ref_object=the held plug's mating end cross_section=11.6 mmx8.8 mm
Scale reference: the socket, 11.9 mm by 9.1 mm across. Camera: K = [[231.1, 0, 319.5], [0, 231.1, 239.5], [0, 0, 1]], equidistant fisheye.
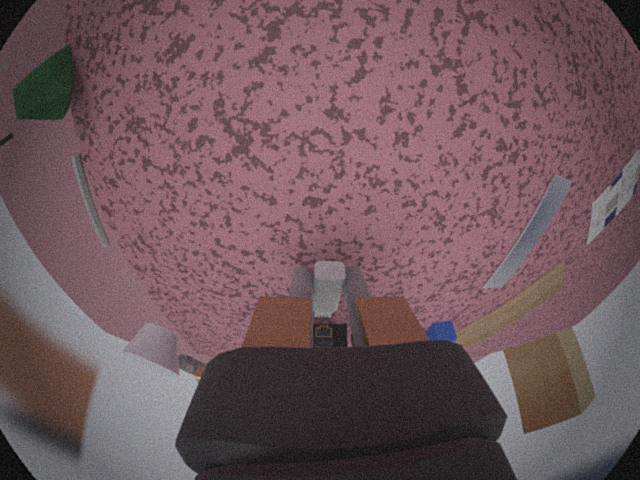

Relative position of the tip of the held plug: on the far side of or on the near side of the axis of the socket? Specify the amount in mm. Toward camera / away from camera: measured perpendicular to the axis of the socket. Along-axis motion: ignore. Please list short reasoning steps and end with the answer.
Tip at x=322, y=313, socket at x=323, y=332
Gap along the axis ≈ 30.2 mm
Pushed straight in, it lands at x=320, y=330
Its miss has a component of 1.8 px to the far side
Scale that way ≈ 1.07 px/mm
Offset = 1.8 / 1.07 = 1.7 mm
Answer: far side, 1.7 mm
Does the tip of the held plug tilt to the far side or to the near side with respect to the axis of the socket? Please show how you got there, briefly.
If it were straight, the held plug would be seen about 29° from end-on
It's seen about 27° from end-on
Its back end leans 29 - 27 = 2° to the near side, so its tip points to the far side
Answer: far side
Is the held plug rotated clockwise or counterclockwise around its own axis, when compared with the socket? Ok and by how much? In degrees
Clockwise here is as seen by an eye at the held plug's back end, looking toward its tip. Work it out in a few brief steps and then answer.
Across its tip, its midline runs from x=314, y=313 to x=330, y=313
Matched to the socket, that would run from x=314, y=312 to x=330, y=313
So it's rolled about 1° counterclockwise
Answer: counterclockwise, 1°
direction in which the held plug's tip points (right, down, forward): [-0.07, 0.70, 0.71]
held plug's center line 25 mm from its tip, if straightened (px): x=324, y=294
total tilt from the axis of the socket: 3°
